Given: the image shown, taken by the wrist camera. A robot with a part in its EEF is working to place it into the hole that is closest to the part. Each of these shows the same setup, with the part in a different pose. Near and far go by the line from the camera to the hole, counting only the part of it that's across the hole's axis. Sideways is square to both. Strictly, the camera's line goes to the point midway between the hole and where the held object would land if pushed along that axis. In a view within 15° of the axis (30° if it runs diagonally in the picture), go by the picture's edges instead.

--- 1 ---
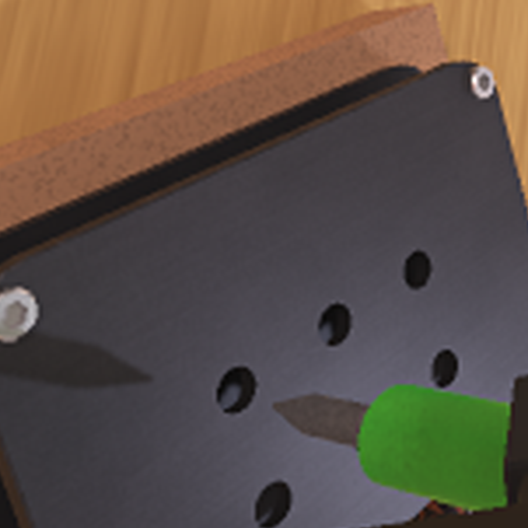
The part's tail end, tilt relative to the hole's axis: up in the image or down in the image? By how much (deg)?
Down, 2°
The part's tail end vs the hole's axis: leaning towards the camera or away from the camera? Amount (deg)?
Towards, 2°
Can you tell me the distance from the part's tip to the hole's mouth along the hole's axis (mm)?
11.3 mm

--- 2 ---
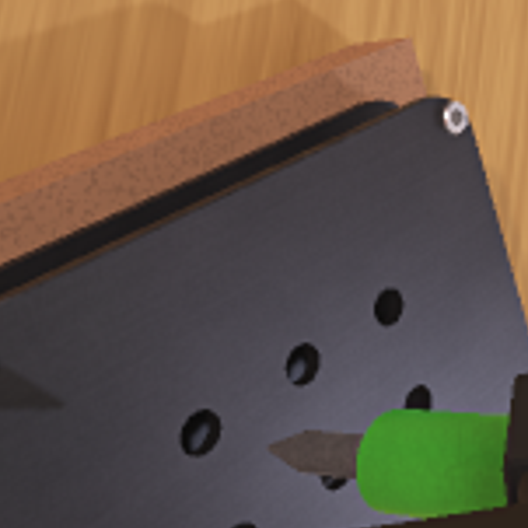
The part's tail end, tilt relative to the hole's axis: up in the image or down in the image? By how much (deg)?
Up, 4°
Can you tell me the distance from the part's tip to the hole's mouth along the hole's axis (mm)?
18.3 mm

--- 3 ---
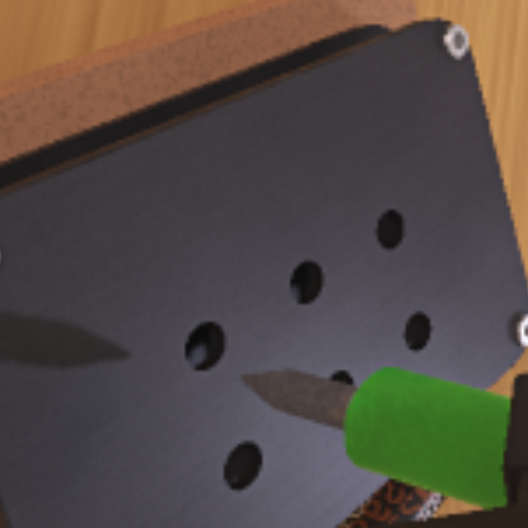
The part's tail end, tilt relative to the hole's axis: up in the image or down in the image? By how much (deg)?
Down, 5°
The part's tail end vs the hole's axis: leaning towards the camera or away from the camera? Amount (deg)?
Away, 3°
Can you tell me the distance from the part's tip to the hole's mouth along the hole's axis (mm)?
10.0 mm

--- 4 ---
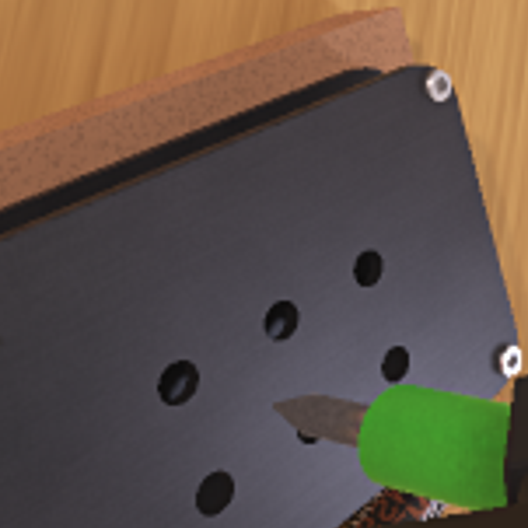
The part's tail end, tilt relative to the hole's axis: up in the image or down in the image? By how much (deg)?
0°
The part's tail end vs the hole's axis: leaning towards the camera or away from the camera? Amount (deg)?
0°
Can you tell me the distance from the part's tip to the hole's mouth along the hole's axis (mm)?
24.3 mm

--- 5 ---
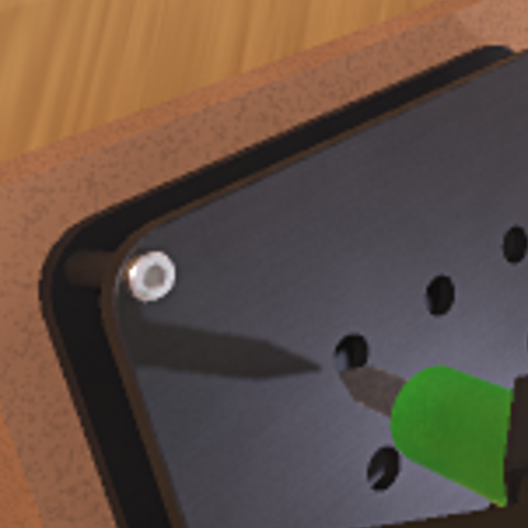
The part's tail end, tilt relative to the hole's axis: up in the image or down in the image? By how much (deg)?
Down, 6°
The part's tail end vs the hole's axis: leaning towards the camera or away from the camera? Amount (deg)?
Towards, 10°
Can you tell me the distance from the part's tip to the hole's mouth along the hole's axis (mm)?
2.1 mm

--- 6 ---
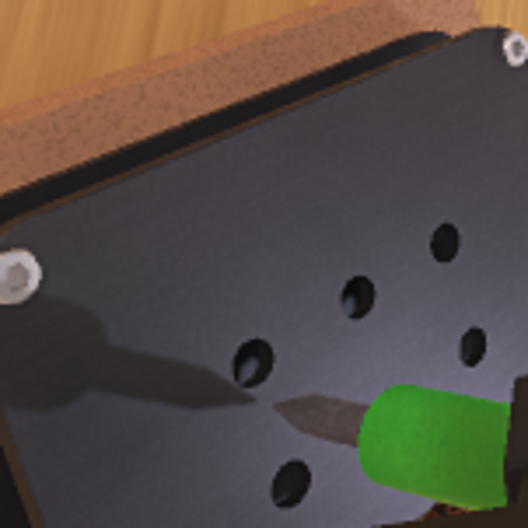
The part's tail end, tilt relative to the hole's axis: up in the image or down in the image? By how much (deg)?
0°
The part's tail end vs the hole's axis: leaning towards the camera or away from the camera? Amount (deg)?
0°
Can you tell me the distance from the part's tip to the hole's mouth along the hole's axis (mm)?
1.9 mm

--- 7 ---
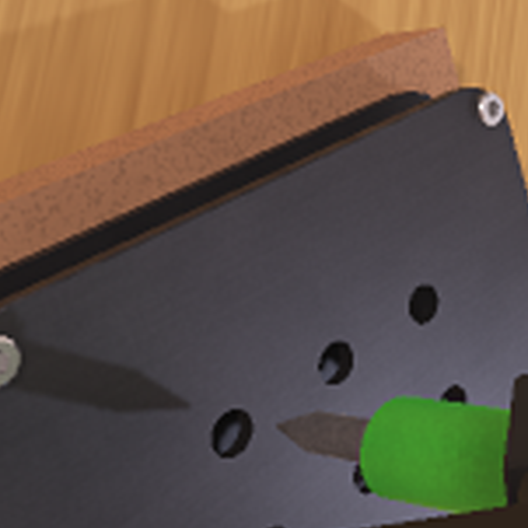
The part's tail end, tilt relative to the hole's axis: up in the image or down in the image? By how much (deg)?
Up, 1°
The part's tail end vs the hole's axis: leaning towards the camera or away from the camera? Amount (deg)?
Towards, 1°
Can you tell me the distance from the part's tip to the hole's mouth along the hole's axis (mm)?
8.4 mm

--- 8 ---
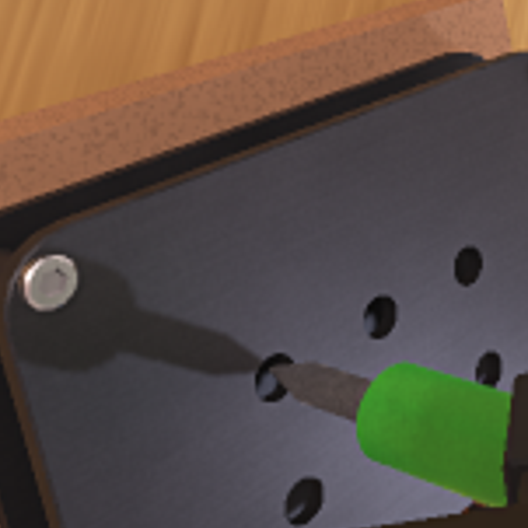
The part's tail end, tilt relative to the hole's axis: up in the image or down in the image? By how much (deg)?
Down, 2°
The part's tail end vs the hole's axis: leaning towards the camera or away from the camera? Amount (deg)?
Away, 2°
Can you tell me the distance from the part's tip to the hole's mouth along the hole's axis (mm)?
0.2 mm
